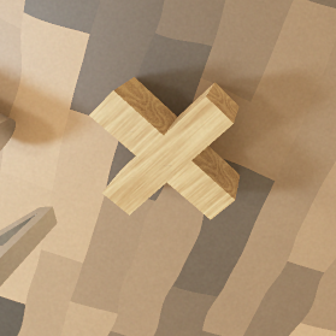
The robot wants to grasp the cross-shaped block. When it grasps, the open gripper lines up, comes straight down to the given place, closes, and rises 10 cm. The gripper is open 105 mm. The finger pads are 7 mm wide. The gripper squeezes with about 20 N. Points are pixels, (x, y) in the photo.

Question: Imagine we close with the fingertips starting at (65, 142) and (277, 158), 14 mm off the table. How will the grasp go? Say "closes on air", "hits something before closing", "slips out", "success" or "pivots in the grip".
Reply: success
